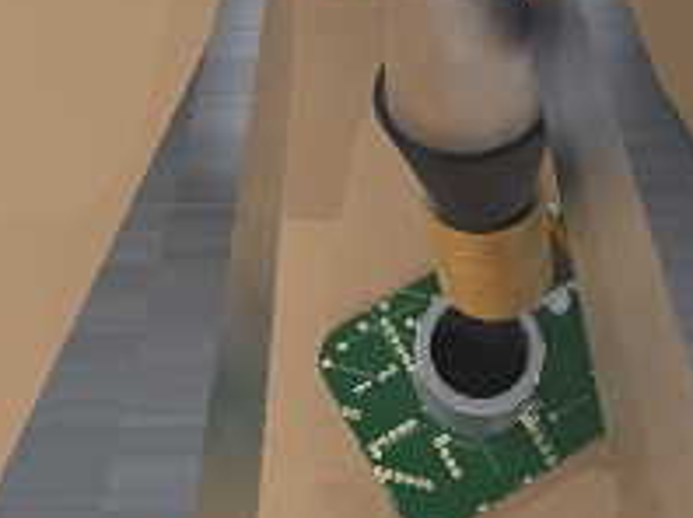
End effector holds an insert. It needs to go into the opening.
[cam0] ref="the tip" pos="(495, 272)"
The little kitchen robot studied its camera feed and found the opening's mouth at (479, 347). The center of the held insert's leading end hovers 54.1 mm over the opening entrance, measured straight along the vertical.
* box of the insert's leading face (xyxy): [441, 226, 550, 320]
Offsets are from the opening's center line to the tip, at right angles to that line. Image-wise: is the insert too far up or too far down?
Too far down
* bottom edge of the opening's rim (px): (481, 399)
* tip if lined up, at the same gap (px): (500, 234)
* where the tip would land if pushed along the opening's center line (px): (475, 378)
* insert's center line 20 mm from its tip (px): (481, 175)
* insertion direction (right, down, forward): [0.02, 0.52, 0.85]
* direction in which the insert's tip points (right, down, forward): [0.15, 0.73, 0.67]
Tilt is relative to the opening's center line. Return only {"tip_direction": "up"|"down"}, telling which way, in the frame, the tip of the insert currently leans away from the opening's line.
{"tip_direction": "down"}
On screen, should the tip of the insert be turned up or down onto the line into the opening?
up
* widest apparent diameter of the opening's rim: 103 px
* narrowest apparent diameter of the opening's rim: 98 px
